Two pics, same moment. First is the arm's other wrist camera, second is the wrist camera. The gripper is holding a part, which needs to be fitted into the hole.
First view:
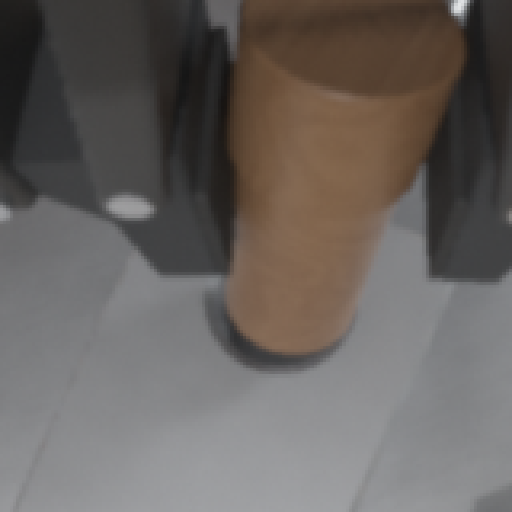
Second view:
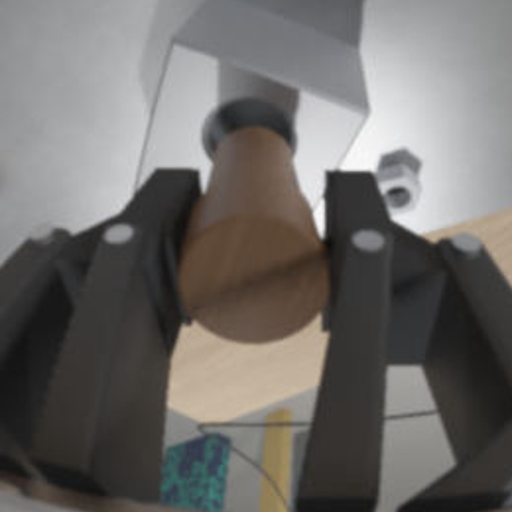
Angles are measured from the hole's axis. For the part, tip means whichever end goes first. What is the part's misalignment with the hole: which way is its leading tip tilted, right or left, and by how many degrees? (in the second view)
Left, 4 degrees
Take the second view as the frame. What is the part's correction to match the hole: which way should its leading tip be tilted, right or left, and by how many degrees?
Right, 4 degrees
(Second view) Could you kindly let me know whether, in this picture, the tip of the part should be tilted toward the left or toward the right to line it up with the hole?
The tip should be tilted toward the right.
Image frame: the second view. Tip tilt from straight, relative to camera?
17° away from the camera.
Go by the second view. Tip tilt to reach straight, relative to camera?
17° toward the camera.
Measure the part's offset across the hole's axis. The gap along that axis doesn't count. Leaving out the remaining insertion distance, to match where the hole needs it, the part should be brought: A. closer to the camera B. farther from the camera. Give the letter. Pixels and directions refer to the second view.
A
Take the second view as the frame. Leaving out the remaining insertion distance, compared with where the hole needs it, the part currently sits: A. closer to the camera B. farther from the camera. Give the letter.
B
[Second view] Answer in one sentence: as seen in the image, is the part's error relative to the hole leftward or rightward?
Its error is rightward.
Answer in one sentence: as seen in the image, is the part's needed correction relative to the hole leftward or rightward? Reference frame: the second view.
Its needed correction is leftward.
